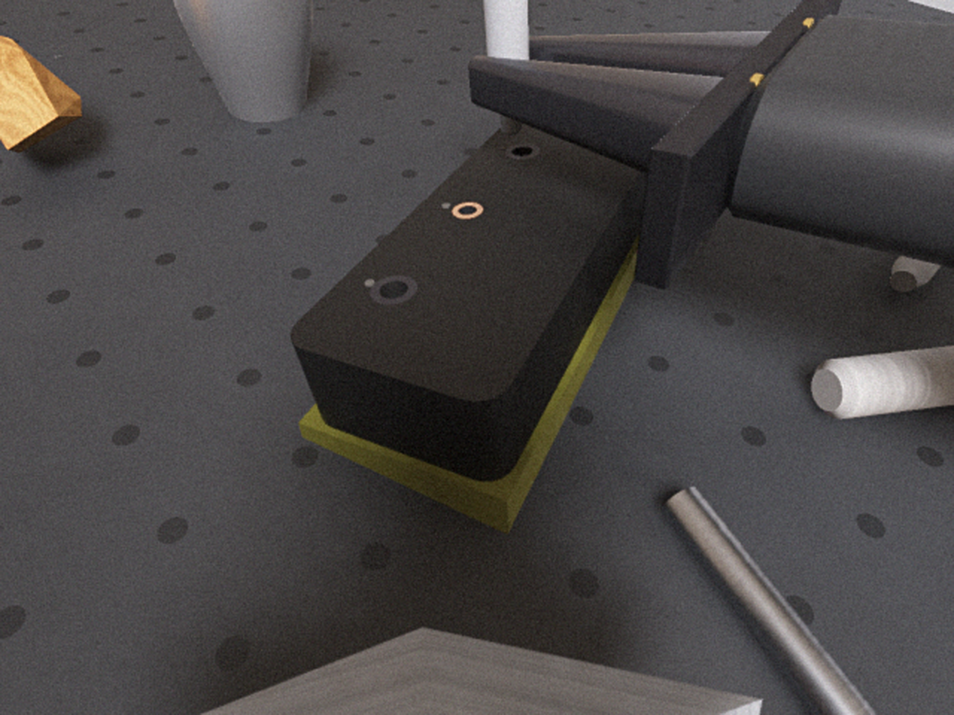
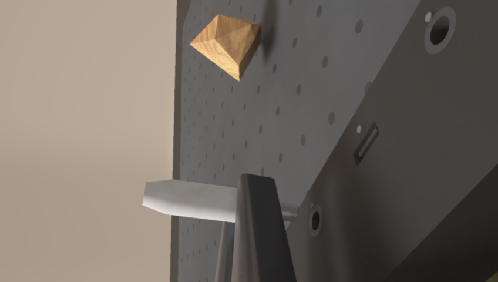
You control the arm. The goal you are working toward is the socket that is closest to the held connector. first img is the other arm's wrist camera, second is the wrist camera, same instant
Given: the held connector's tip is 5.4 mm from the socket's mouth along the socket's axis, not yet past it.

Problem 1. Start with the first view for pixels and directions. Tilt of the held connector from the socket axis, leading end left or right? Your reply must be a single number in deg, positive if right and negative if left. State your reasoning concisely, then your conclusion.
Leading end at (511, 131)
30 mm back along its center line: (505, 3)
If it were straight, that would be at (506, 2)
The difference has a component of 1.1 px left
At about 4.41 px/mm, that's 1.1 / 4.41 = 0.2 mm
Its rear end leans asin(0.2 / 30) = 0° that way
Answer: 0
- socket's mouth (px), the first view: (522, 151)
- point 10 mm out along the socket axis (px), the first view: (521, 114)
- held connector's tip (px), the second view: (297, 213)
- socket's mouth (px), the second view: (315, 220)
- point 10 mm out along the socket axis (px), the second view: (284, 216)
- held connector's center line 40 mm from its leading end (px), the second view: (163, 196)
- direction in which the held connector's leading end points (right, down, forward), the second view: [0.97, 0.16, 0.21]
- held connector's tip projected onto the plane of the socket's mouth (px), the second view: (313, 215)
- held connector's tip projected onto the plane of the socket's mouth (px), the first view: (512, 151)
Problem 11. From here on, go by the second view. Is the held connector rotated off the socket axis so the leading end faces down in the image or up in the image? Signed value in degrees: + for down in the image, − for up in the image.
-1
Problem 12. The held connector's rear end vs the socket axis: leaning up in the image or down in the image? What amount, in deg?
down, 1 degree
